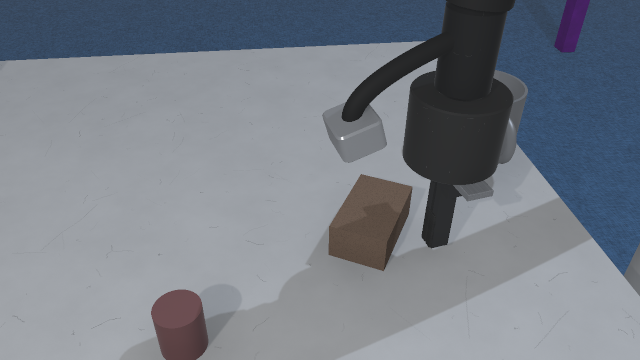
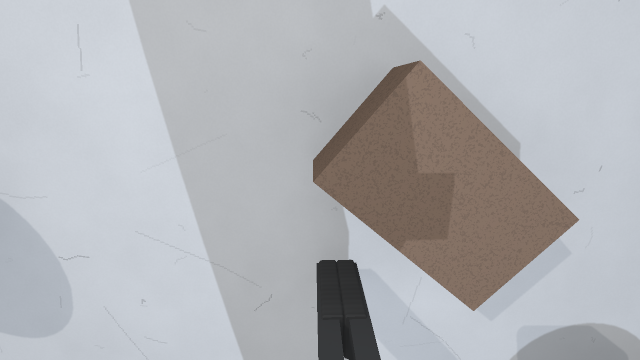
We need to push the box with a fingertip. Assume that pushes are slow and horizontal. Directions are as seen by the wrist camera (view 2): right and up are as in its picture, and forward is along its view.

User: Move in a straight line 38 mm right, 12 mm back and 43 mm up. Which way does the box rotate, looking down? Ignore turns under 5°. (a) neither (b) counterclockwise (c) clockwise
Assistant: a

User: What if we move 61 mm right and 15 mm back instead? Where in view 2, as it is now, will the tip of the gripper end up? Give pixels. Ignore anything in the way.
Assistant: [485, 288]
